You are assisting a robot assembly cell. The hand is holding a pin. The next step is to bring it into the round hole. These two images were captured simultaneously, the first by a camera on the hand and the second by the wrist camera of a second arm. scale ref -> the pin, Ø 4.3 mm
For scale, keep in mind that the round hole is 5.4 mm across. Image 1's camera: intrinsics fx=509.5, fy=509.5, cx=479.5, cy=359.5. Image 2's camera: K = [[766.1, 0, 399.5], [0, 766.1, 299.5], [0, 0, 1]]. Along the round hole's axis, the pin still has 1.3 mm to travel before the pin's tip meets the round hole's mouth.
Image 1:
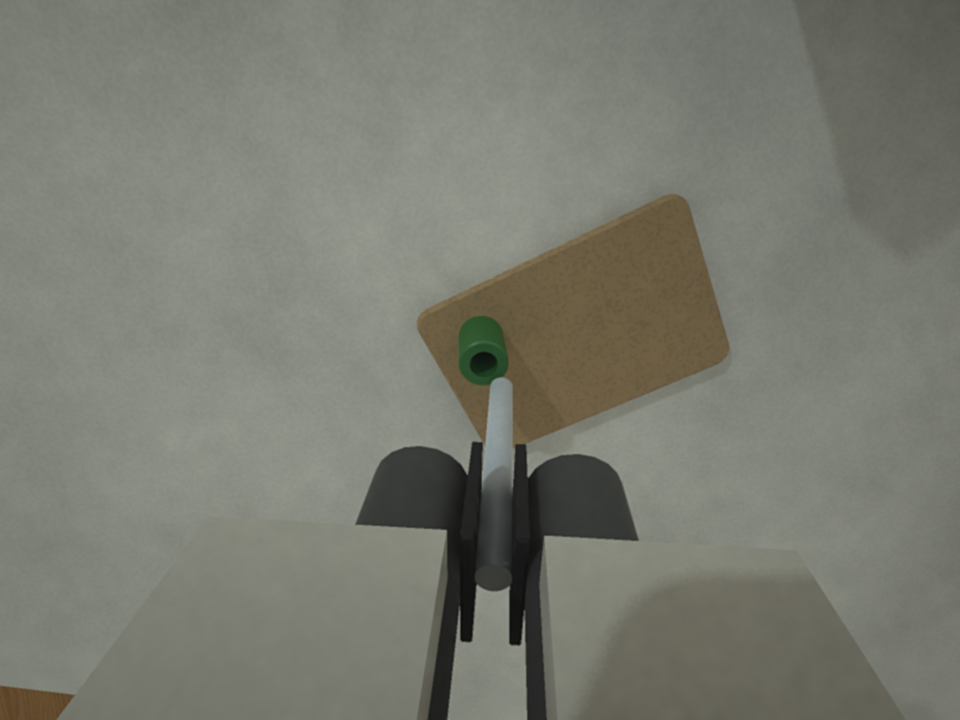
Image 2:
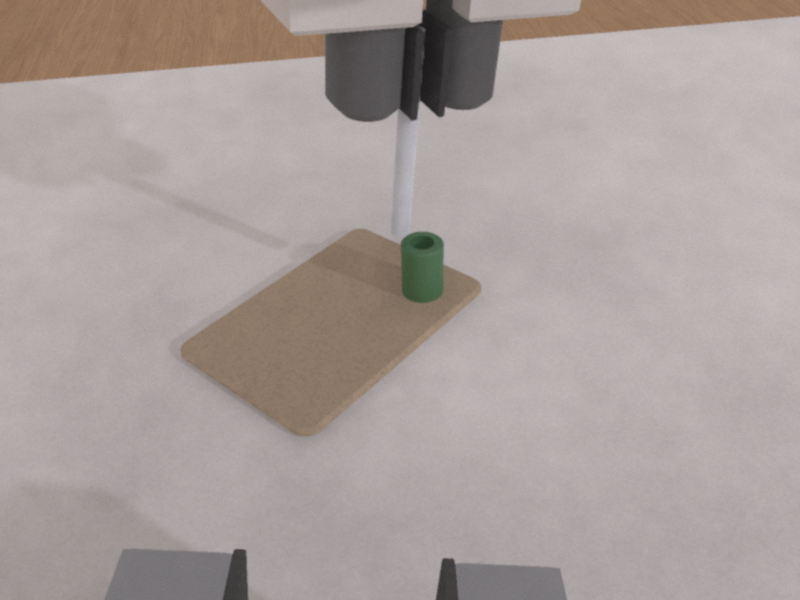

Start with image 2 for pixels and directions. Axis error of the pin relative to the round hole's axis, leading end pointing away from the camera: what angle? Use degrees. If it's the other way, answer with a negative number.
-2.5

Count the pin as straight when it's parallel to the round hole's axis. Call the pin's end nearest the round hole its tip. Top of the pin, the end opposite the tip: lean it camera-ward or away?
Camera-ward

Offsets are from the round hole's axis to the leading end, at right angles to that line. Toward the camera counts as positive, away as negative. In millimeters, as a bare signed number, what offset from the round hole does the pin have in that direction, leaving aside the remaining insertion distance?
-2.5

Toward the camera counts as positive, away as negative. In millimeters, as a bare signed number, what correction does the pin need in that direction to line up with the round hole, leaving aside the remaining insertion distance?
2.5

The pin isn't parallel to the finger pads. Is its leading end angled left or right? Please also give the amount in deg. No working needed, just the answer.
0.0°

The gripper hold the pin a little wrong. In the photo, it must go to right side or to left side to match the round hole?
Right side

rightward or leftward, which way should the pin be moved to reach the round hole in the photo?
rightward
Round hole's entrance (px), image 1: (483, 364)
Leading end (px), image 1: (501, 387)
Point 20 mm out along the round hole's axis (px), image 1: (489, 421)
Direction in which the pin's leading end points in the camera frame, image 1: [0.06, -0.44, 0.90]
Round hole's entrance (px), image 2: (422, 242)
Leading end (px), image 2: (399, 231)
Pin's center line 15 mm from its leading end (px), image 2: (404, 170)
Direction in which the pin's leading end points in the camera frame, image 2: [-0.06, 0.80, 0.60]
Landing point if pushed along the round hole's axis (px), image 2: (400, 236)
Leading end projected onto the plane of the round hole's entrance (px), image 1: (501, 384)

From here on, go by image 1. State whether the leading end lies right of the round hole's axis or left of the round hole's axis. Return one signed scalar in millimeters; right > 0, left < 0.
2.8
